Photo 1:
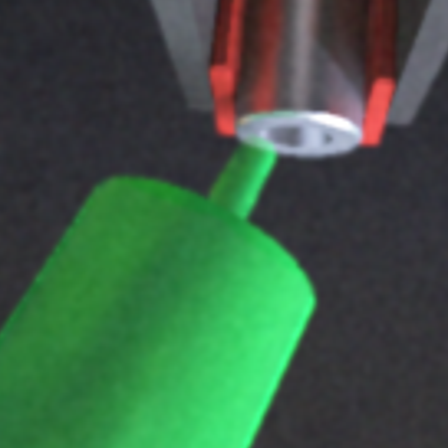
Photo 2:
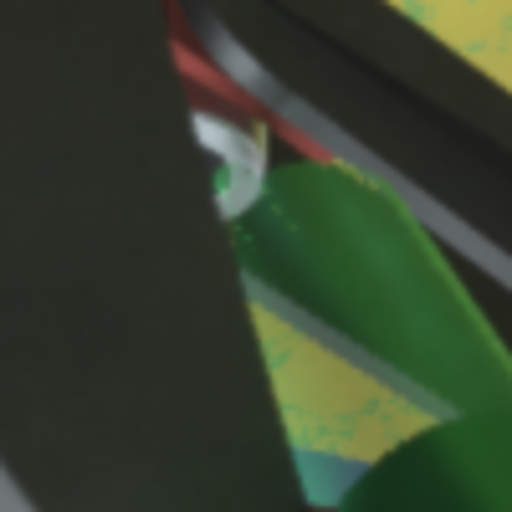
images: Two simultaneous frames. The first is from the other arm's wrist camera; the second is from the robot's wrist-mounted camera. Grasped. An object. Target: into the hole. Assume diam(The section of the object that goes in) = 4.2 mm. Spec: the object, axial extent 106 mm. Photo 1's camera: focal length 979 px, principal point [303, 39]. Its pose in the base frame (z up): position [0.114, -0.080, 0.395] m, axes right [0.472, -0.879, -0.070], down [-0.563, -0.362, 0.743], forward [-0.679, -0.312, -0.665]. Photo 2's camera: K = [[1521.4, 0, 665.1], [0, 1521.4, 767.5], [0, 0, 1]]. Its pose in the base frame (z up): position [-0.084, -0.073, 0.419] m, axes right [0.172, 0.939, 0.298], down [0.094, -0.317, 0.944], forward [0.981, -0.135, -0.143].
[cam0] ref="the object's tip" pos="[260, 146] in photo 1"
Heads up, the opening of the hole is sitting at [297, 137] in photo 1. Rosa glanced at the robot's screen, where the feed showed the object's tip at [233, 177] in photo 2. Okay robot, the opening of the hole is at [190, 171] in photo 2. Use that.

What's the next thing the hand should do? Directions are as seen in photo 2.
Tilt the object's tail end 23 degrees left and 9 degrees to the far side, pivoting on its tip. Move the object 3.7 mm left and 1.9 mm to the far side. Then slide it straight in.
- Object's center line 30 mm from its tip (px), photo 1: [105, 423]
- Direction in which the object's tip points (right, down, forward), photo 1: [0.40, -0.71, 0.58]
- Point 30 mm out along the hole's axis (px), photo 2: [183, 446]
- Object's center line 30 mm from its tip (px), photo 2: [380, 409]
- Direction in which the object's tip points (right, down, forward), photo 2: [-0.51, -0.78, 0.36]
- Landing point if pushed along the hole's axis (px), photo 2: [233, 161]
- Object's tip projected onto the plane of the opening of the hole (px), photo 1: [261, 128]

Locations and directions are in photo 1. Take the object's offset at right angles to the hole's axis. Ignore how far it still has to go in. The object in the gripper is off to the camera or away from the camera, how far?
To the camera, 1.9 mm.
